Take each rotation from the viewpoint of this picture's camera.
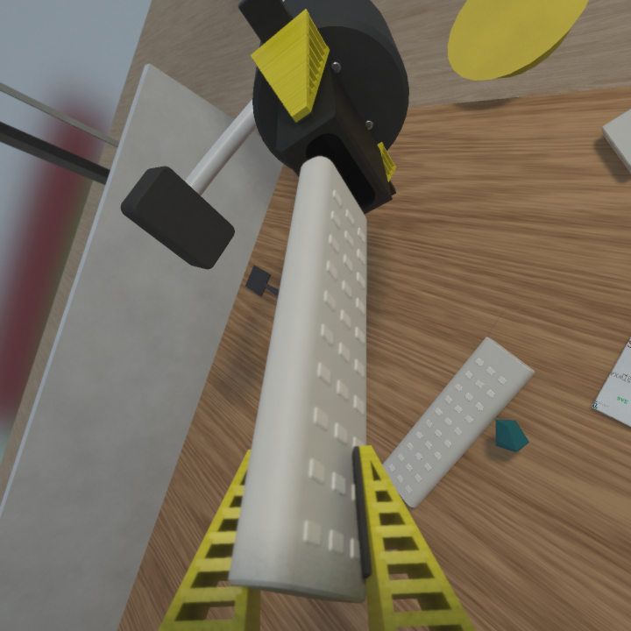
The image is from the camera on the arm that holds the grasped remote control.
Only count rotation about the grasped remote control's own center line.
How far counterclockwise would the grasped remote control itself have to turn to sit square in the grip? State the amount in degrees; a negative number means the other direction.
-31
